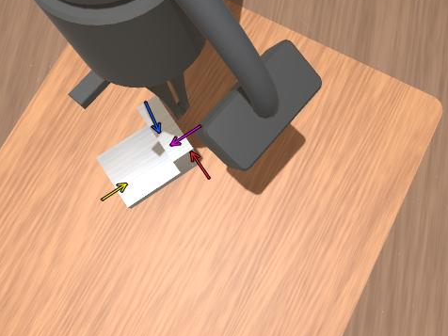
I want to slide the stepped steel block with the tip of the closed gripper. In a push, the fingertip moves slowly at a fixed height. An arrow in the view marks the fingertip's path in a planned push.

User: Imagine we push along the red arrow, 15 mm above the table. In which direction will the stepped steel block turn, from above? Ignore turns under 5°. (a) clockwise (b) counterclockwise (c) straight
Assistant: b
